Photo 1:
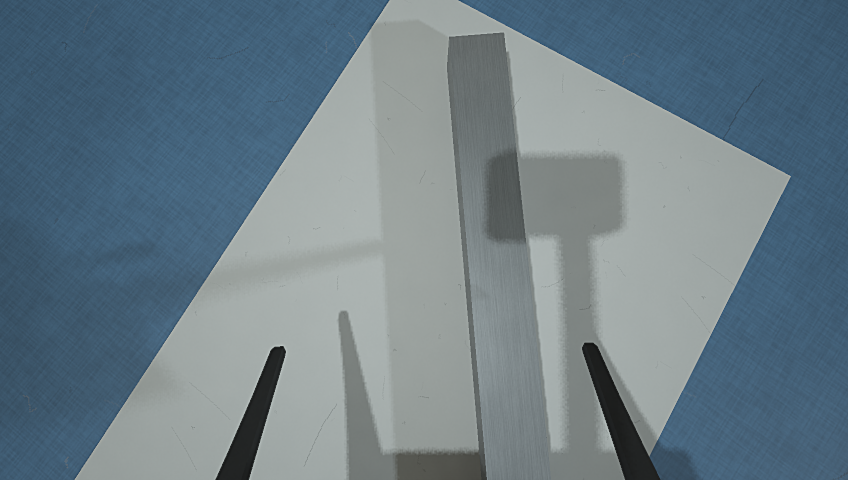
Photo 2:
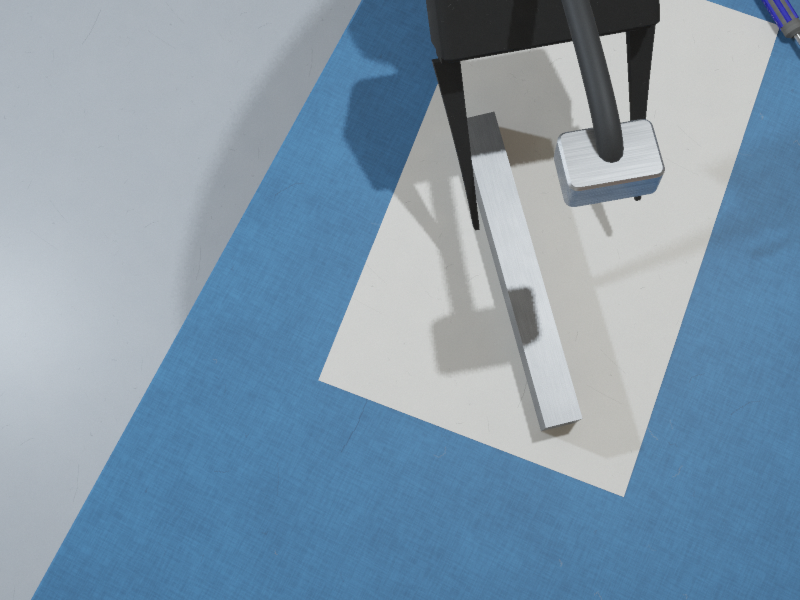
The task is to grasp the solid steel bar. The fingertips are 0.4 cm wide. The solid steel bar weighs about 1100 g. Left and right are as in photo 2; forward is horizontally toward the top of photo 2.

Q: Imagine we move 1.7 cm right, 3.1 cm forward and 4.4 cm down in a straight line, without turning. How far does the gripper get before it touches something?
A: About 2.7 cm
